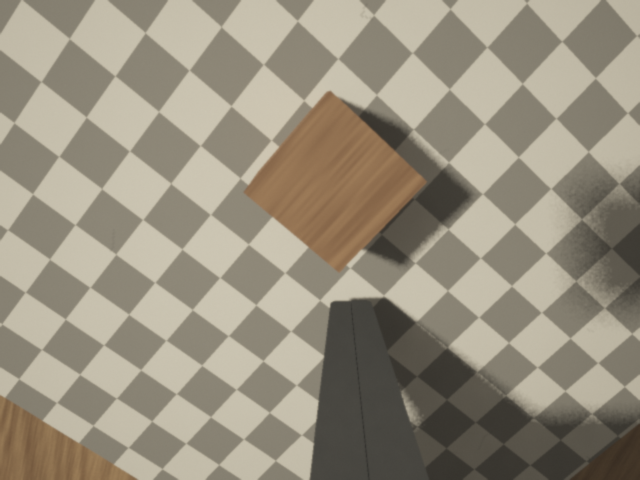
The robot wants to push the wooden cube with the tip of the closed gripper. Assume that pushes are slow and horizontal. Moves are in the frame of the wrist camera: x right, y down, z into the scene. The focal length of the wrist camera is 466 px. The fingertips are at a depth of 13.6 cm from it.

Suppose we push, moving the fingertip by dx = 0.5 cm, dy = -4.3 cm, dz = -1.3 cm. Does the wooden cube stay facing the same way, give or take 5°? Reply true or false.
false

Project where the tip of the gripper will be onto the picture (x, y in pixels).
[371, 149]

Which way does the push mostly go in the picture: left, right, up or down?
up

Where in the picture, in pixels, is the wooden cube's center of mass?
[332, 176]

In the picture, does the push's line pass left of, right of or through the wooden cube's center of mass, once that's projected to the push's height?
Right of it
